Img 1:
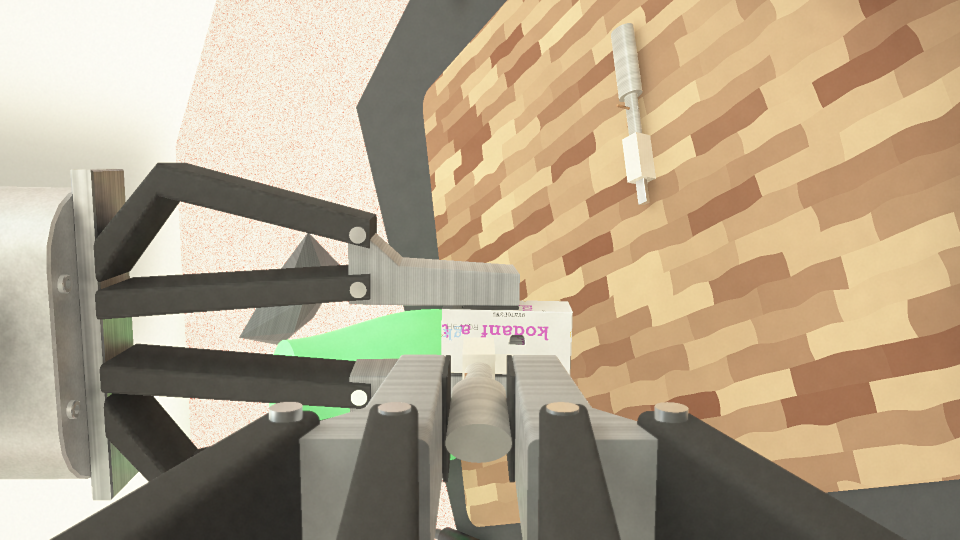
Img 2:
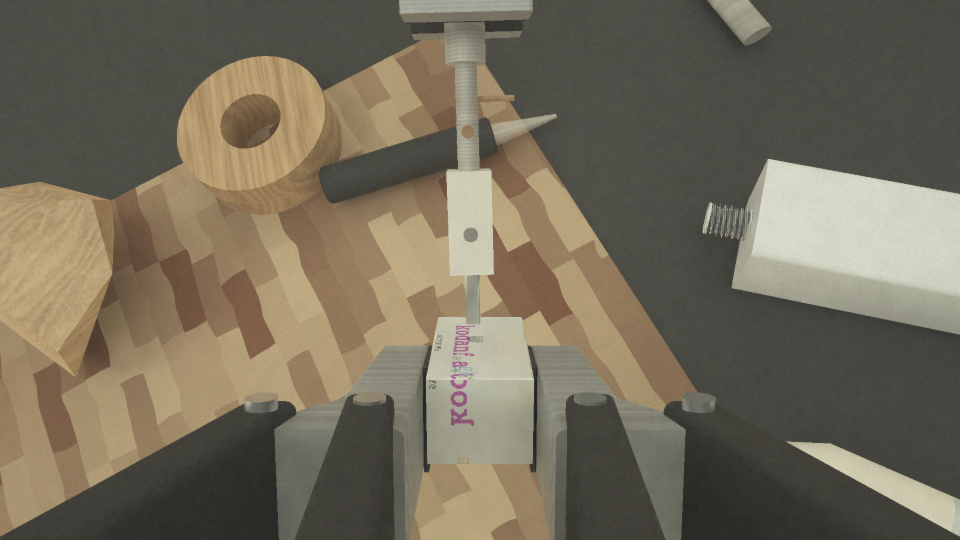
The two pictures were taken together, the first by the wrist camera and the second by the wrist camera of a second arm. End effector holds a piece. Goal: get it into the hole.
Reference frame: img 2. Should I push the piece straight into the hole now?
Not yet. Shift the piece 11 mm away from the camera. Then guide it straight in.
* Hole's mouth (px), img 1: [517, 340]
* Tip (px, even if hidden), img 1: [478, 344]
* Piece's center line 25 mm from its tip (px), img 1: [478, 367]
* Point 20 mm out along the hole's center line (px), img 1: [518, 359]
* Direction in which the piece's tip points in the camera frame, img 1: [0.00, -0.12, 0.99]
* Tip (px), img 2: [473, 321]
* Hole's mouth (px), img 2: [475, 338]
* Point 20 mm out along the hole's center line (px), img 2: [475, 239]
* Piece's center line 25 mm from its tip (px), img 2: [469, 184]
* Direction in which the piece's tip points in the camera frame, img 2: [0.03, 0.98, 0.19]
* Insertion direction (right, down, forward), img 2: [0.00, 0.97, 0.22]
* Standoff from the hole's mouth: 7 mm
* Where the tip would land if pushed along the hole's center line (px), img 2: [473, 356]
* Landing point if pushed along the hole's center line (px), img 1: [479, 338]
